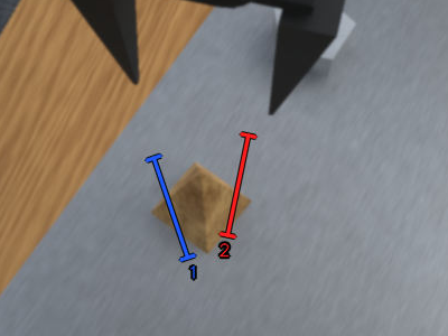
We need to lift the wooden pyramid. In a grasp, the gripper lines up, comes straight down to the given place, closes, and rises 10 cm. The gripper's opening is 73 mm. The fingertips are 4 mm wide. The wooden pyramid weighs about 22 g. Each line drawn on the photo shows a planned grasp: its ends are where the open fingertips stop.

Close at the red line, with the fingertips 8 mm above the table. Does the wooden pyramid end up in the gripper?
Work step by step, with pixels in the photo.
Open fingertips: (227, 235) and (248, 135)
Way in: clear.
The fingers overlap it by 11 mm from their tips.
They meet a corner or a slope.
That's too steep for friction to hold.
Answer: No.
